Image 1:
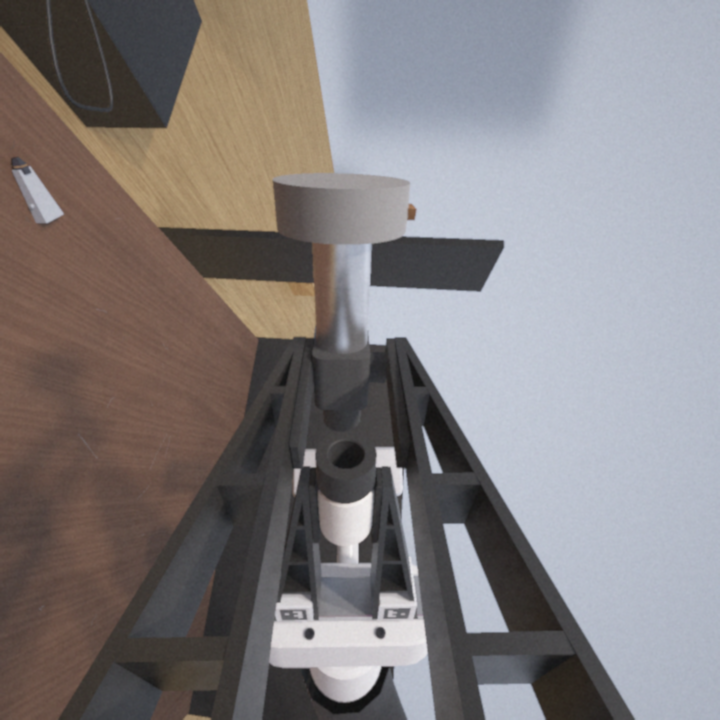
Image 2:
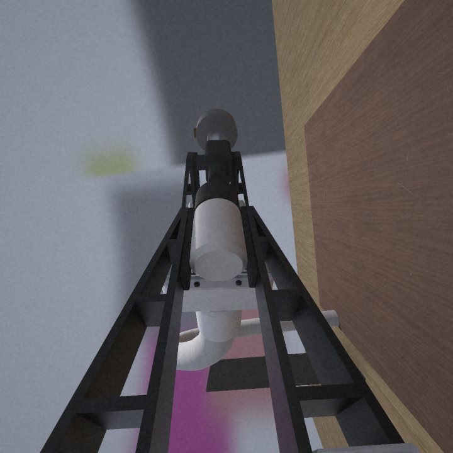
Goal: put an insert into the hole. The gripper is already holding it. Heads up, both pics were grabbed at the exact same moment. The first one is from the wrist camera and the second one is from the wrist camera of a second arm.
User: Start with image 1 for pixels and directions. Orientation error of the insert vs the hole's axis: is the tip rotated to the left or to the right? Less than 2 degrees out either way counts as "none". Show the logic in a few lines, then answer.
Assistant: Tip at [341, 419]
50 mm back along its center line: [341, 263]
If it were straight, that would be at [340, 268]
The difference has a component of 1.3 px to the right
At about 4.17 px/mm, that's 1.3 / 4.17 = 0.3 mm
Its rear end leans asin(0.3 / 50) = 0° that way
=> none

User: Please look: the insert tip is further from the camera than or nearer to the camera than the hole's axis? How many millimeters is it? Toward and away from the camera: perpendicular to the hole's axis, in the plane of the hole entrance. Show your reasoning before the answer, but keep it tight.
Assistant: Tip at [341, 419], hole at [346, 453]
Gap along the axis ≈ 13.7 mm
Pushed straight in, it lands at [342, 448]
Its miss has a component of 4.9 px further from the camera
Scale that way ≈ 2.34 px/mm
Offset = 4.9 / 2.34 = 2.1 mm
=> further, 2.1 mm

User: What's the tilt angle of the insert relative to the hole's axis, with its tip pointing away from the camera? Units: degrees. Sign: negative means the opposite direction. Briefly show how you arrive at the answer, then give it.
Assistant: Tip at [341, 419]
50 mm back along its center line: [341, 263]
If it were straight, that would be at [340, 268]
The difference has a component of 4.9 px further from the camera
At about 1.56 px/mm, that's 4.9 / 1.56 = 3.1 mm
Its rear end leans asin(3.1 / 50) = 4° that way, so its tip points nearer to the camera
=> -4
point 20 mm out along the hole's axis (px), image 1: [346, 409]
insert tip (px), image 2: [219, 181]
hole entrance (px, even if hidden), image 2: [217, 198]
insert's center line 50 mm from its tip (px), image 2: [217, 140]
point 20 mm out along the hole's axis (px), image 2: [216, 178]
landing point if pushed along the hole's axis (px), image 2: [219, 195]
